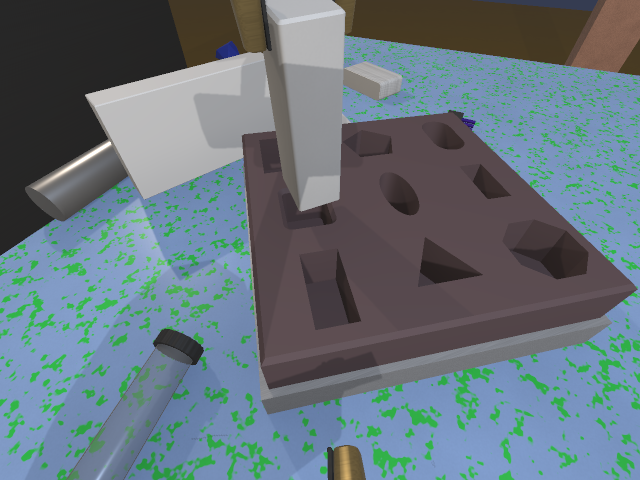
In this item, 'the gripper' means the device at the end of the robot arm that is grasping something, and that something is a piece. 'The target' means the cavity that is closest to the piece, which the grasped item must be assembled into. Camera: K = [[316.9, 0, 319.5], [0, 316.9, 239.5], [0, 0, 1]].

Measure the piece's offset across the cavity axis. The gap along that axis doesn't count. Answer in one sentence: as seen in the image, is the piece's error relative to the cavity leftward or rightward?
Its error is rightward.
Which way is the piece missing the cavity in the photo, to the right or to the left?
It's missing it to the right.
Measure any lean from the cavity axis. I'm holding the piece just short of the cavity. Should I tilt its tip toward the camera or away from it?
Toward the camera.
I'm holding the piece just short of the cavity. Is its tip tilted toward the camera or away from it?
Away from the camera.
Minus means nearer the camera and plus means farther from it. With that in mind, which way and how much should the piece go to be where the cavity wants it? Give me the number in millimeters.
+1.1 mm
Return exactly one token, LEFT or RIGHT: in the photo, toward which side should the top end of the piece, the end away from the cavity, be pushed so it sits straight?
RIGHT
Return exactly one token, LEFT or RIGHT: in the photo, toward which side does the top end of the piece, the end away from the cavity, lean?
LEFT
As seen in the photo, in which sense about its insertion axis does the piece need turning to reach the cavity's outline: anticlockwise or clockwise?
clockwise
